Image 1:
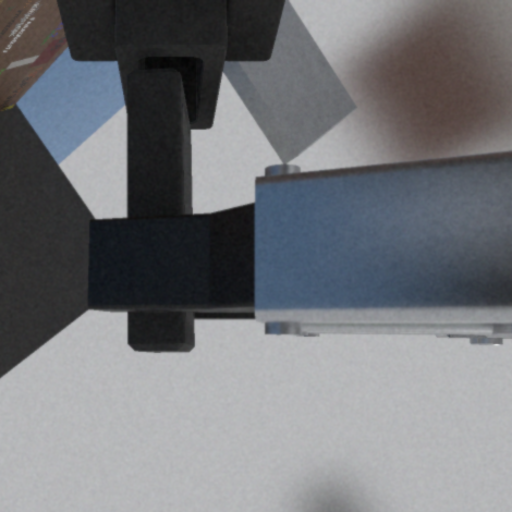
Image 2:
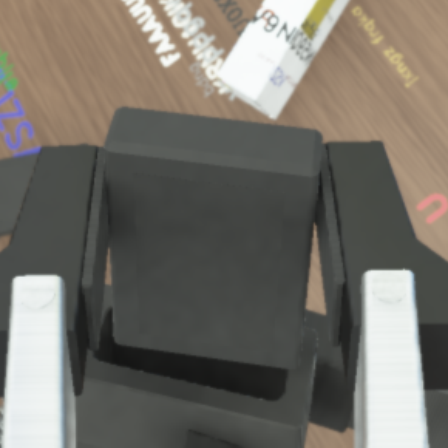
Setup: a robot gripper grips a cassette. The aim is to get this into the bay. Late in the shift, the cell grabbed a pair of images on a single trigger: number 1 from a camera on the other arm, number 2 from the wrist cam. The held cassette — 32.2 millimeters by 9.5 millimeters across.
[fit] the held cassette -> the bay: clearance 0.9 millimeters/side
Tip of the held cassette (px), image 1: (162, 101)
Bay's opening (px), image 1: (171, 95)
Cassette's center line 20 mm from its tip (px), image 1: (163, 201)
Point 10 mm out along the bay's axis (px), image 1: (171, 143)
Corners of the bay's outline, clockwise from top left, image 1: (138, 57), (203, 57), (195, 124), (146, 124)
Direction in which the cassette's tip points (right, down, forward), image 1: [-0.01, -0.99, 0.13]
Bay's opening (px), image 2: (192, 350)
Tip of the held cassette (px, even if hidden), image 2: (209, 336)
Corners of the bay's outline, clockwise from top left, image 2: (110, 302), (293, 343), (282, 402), (89, 357)
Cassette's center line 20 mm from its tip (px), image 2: (211, 260)
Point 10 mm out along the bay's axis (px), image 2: (192, 313)
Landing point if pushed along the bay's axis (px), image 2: (209, 345)
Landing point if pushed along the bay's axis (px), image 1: (162, 89)
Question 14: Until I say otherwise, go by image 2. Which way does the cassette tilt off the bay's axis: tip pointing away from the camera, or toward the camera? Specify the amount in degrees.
1° away
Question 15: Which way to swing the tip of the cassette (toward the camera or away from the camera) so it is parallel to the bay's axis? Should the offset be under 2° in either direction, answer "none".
none
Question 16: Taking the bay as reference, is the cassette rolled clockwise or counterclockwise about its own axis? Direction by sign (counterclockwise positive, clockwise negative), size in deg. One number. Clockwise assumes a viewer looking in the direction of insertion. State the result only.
5
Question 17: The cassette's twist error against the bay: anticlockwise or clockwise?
The twist error is anticlockwise.
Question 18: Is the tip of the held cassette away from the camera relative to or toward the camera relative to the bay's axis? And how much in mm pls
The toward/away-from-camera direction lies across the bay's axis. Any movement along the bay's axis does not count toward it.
1.0 mm away
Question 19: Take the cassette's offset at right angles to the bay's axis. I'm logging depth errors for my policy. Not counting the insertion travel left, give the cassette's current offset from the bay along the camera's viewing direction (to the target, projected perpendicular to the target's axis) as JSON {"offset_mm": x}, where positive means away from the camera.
{"offset_mm": 1.0}
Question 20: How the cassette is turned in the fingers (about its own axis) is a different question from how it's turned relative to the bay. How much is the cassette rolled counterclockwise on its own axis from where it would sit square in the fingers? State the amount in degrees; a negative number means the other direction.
-9
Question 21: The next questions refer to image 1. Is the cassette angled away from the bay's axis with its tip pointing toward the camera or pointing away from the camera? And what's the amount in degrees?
0°
